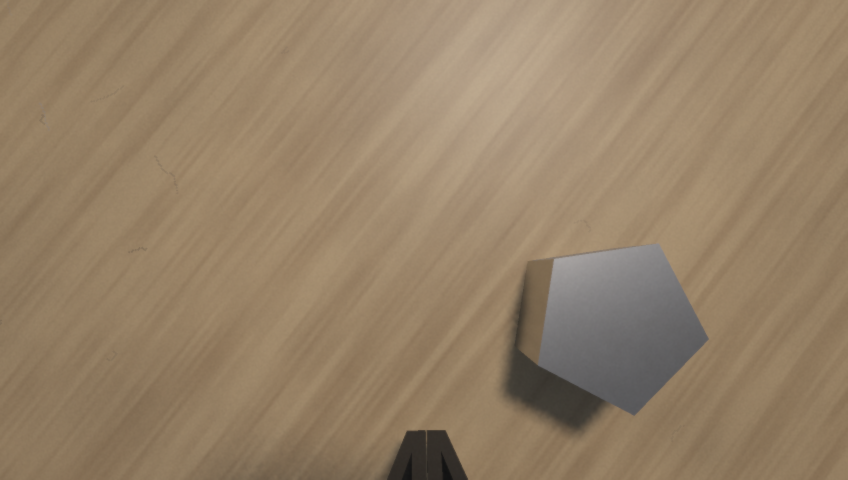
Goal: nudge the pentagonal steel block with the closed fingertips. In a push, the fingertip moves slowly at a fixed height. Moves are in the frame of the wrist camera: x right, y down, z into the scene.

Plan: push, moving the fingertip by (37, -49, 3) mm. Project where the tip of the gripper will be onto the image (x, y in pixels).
(565, 266)

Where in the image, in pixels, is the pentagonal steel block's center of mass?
(596, 317)

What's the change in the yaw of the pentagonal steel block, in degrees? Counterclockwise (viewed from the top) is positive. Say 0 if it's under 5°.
-51
